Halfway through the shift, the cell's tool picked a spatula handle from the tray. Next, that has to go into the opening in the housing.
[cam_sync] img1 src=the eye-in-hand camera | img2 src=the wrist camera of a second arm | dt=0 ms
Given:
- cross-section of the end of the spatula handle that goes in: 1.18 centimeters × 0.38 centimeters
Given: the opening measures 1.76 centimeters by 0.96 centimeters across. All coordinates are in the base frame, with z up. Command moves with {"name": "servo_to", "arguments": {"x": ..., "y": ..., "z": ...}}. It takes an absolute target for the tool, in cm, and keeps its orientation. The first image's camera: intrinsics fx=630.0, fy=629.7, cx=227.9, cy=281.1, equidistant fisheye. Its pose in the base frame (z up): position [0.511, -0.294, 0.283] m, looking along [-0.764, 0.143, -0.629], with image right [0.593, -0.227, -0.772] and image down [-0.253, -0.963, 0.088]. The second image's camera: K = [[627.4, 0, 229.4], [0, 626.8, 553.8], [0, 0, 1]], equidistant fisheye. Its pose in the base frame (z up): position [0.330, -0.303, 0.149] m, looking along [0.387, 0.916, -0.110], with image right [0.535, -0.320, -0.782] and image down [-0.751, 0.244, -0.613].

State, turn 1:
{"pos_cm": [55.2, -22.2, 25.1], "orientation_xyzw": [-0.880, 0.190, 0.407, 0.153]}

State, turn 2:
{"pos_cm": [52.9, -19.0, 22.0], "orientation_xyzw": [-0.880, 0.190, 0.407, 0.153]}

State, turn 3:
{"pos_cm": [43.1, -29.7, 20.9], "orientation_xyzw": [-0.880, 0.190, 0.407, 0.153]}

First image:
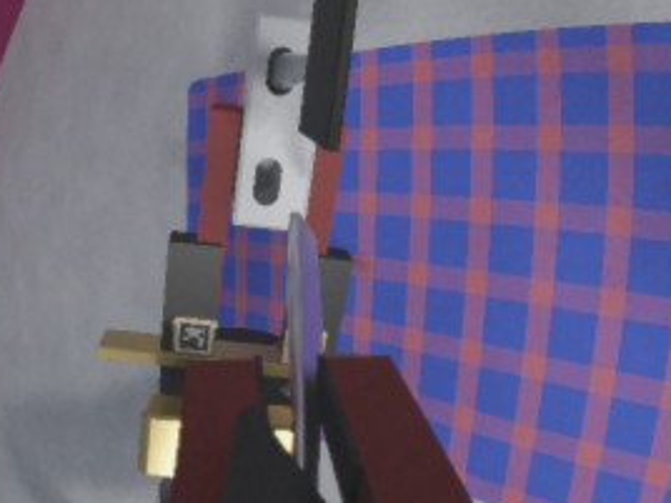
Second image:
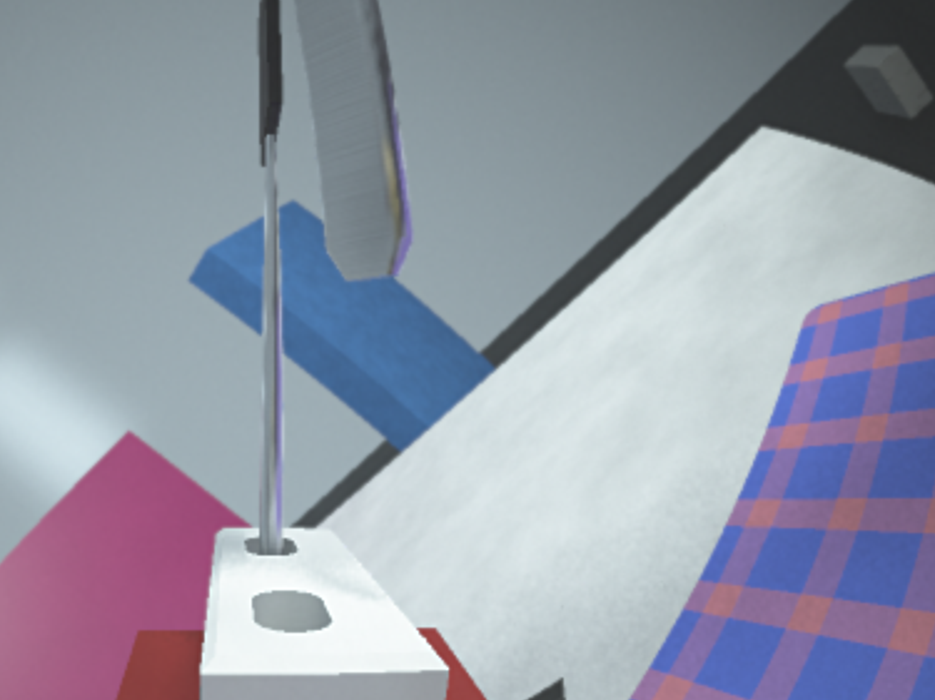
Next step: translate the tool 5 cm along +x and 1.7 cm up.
{"name": "servo_to", "arguments": {"x": 48.1, "y": -29.7, "z": 22.6}}
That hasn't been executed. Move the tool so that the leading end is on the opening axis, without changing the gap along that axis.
{"name": "servo_to", "arguments": {"x": 42.9, "y": -29.0, "z": 21.6}}
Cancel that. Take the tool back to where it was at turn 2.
{"name": "servo_to", "arguments": {"x": 52.9, "y": -19.0, "z": 22.0}}
